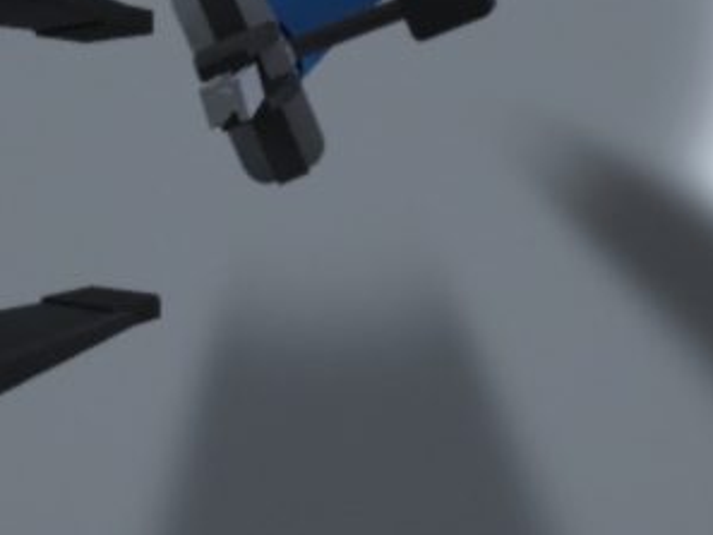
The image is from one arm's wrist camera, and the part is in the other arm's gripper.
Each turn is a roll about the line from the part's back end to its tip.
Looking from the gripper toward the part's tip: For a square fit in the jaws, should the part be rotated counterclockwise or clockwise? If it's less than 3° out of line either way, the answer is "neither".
clockwise
